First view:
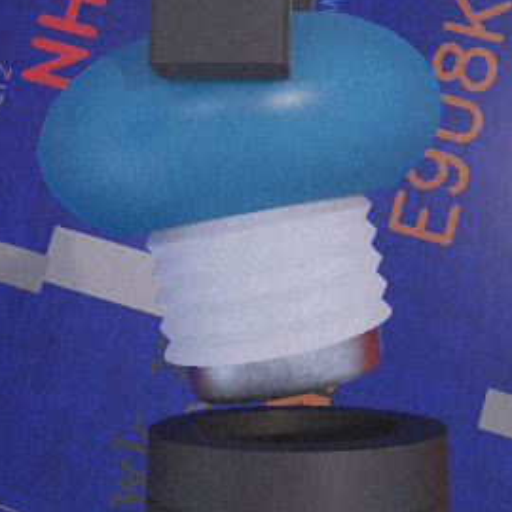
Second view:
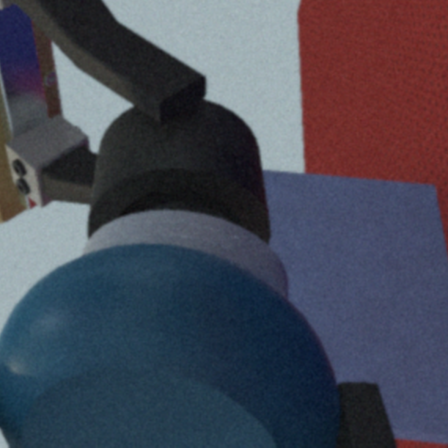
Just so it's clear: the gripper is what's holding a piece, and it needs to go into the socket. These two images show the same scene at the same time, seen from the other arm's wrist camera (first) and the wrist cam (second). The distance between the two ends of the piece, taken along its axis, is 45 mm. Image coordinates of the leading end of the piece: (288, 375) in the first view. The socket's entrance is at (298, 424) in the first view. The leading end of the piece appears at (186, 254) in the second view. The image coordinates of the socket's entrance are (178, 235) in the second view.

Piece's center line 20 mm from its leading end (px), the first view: (261, 228)
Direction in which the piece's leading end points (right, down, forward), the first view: [0.18, 0.98, -0.06]
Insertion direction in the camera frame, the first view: [0.00, 0.98, -0.18]
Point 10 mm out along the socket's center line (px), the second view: (178, 274)
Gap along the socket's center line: 6.2 mm
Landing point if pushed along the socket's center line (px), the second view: (186, 231)
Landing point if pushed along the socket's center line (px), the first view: (287, 422)

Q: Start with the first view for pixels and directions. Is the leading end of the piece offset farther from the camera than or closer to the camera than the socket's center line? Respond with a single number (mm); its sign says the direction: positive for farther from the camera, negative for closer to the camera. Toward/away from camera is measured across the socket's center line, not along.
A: 1.7

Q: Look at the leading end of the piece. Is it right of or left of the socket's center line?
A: Left

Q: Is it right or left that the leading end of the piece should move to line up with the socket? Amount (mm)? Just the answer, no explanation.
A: 1.4 mm right

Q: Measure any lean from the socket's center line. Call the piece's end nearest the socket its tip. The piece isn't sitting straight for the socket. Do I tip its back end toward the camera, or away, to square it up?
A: Away

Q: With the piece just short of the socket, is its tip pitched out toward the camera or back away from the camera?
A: Back away from the camera

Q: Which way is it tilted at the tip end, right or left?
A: right

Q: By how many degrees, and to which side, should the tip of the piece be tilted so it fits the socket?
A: 11° to the left
